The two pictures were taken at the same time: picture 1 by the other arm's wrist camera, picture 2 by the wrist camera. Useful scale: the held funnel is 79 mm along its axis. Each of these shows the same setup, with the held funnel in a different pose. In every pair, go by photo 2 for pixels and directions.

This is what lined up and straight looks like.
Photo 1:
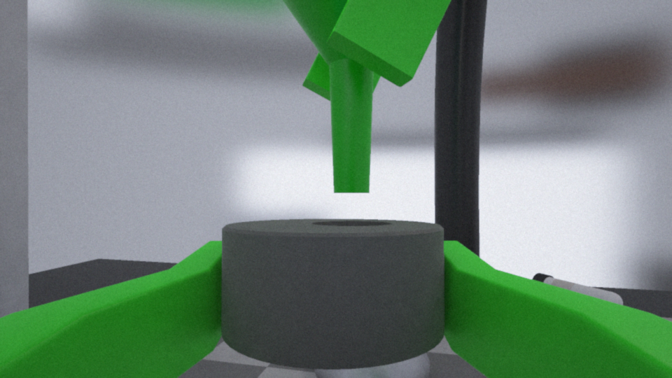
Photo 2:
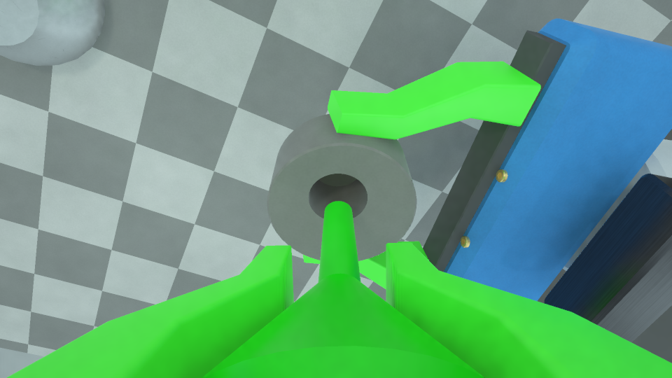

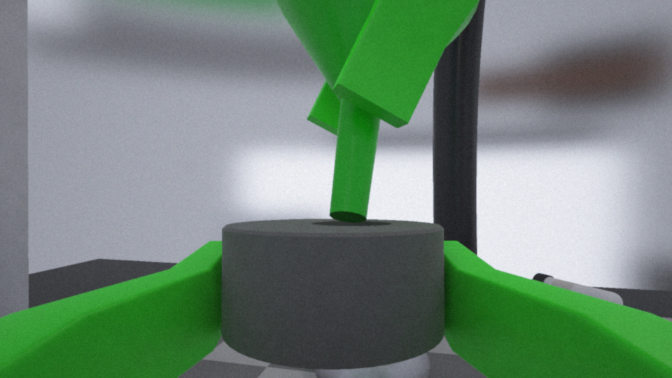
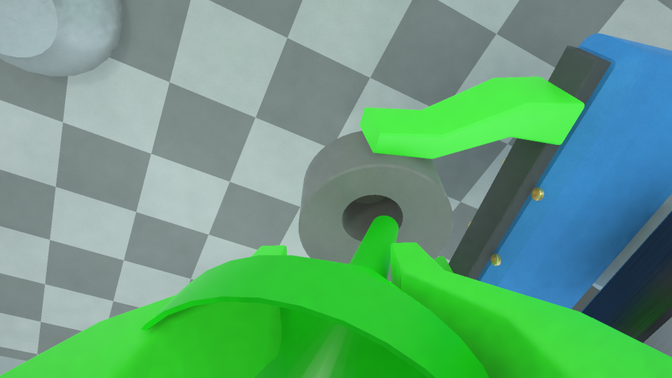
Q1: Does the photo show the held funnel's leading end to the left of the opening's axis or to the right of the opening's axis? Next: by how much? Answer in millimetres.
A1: Right, 4 mm
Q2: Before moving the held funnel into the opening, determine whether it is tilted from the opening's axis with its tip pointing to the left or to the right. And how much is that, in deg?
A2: Right, 15°
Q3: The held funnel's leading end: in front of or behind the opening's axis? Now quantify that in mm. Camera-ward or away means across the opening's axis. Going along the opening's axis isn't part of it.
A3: Behind, 3 mm
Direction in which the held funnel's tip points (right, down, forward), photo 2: [0.29, -0.37, 0.88]
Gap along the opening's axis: 2 mm

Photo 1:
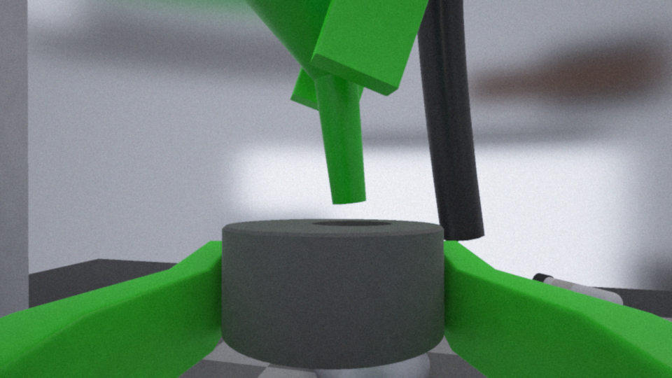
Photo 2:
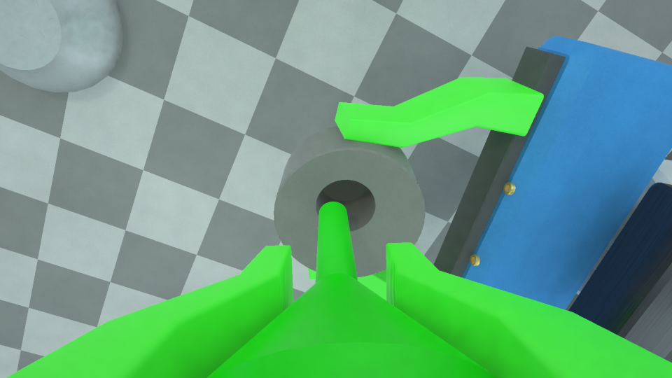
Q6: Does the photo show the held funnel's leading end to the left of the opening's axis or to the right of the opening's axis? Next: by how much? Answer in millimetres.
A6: Left, 4 mm
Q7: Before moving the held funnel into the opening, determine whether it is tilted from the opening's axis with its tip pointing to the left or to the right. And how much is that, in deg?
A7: Left, 2°
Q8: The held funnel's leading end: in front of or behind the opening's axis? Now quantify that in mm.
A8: In front, 1 mm
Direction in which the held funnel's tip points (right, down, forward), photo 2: [-0.04, -0.56, 0.83]
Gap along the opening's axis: 5 mm

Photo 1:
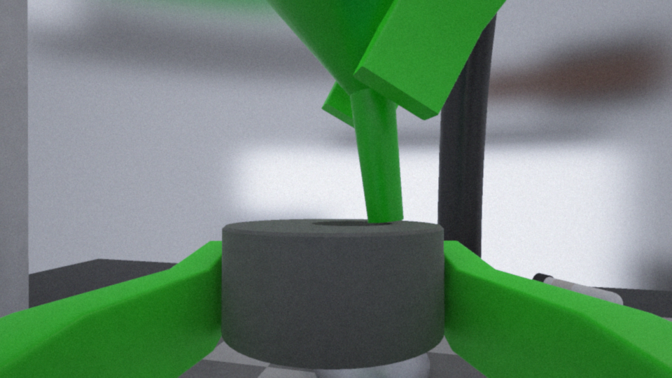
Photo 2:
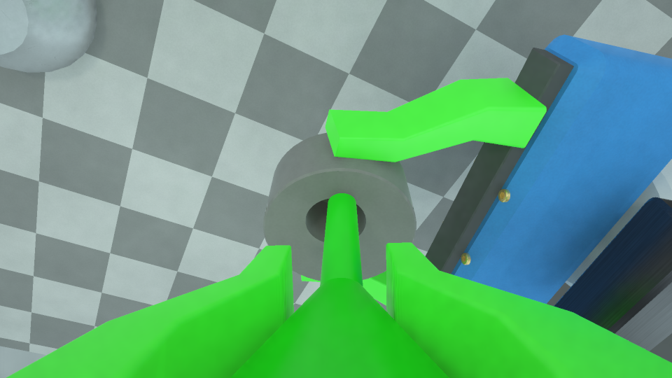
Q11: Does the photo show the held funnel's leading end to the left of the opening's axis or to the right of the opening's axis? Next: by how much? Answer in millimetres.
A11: Right, 2 mm
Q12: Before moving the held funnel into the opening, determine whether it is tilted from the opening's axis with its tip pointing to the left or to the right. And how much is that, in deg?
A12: Right, 1°
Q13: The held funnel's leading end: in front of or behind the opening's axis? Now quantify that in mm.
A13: In front, 8 mm
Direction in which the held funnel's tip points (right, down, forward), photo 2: [0.02, -0.67, 0.74]
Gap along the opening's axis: 1 mm

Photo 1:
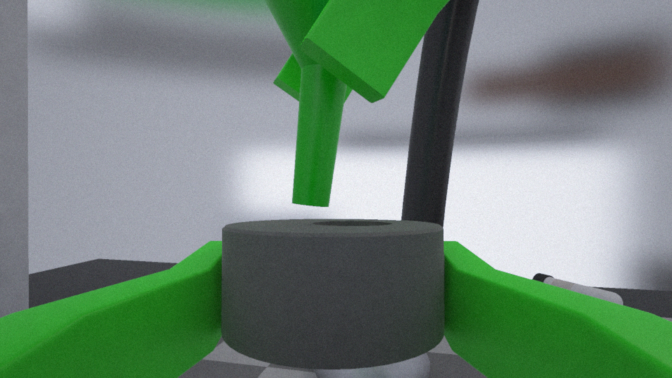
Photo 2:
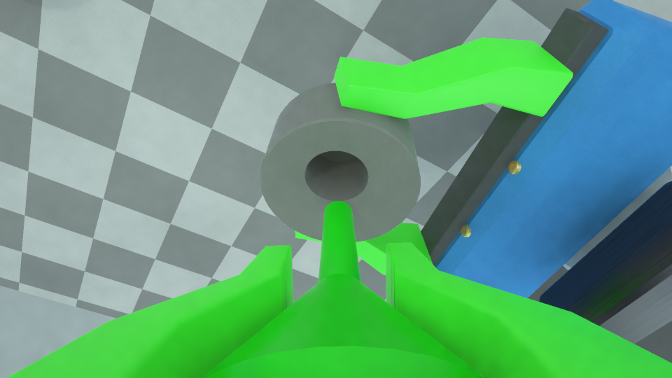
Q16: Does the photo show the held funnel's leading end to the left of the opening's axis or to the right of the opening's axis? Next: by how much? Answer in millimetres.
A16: Right, 1 mm
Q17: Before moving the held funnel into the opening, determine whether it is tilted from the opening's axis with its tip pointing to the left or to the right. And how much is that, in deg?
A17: Left, 3°
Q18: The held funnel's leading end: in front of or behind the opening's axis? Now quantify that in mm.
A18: Behind, 11 mm
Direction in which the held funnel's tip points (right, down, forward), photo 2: [0.00, -0.56, 0.83]
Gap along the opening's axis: 5 mm
